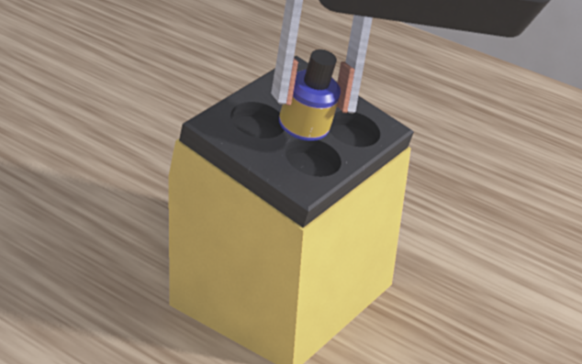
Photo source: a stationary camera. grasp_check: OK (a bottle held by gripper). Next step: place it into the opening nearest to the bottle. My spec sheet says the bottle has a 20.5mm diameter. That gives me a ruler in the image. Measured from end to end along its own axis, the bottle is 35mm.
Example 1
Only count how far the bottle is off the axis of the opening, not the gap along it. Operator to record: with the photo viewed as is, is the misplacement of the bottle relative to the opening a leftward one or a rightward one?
Leftward

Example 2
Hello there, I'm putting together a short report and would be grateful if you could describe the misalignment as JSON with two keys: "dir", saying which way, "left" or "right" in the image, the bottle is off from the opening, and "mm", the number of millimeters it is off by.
{"dir": "left", "mm": 7.5}

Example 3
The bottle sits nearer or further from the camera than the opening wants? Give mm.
Further, 3.2 mm.
